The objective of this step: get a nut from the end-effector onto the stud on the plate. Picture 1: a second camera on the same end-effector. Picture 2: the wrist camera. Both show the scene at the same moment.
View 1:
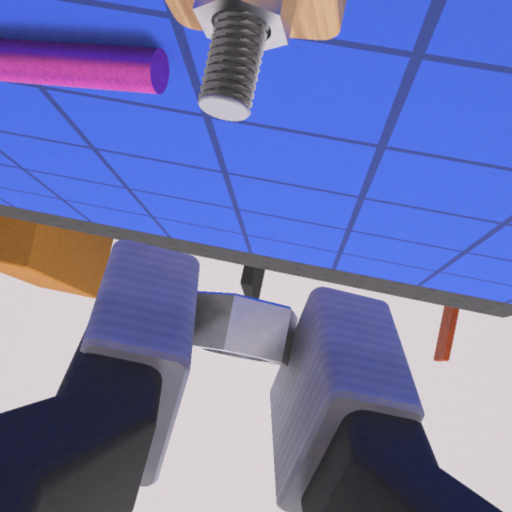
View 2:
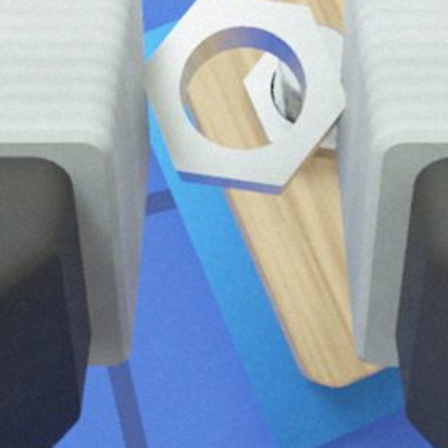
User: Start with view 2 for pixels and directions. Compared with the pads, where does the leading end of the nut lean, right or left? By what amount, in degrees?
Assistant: 1° right
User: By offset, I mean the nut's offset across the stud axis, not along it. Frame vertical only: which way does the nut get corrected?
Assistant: Toward the top
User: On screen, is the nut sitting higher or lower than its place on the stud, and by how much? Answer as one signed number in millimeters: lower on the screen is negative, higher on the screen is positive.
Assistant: -11 mm
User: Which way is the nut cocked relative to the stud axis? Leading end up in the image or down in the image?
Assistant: Up
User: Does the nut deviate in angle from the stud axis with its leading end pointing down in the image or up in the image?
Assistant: Up
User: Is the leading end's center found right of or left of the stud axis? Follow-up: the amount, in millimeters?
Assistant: 7 mm left
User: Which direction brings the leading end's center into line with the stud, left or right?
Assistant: Right
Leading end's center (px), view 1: [246, 303]
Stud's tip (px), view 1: [223, 110]
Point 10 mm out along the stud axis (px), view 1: [209, 177]
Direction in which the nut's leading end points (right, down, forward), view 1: [0.19, -0.98, 0.06]
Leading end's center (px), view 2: [243, 105]
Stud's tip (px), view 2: [316, 60]
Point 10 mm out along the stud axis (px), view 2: [323, 32]
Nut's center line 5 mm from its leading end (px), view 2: [243, 92]
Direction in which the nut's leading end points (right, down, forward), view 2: [0.01, 0.20, 0.98]
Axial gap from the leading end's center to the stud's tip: 28 mm
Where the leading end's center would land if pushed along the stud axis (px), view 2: [243, 166]
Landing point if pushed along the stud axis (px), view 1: [290, 94]
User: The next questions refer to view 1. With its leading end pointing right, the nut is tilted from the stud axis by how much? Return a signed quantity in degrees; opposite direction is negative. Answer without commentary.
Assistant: -1
